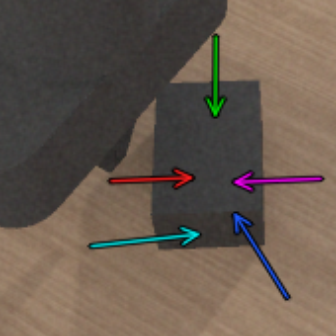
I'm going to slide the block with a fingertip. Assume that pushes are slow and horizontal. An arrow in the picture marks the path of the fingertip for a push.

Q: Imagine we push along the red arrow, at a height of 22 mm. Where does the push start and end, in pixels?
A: From [110, 181] to [190, 177]

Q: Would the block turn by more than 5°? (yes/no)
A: yes
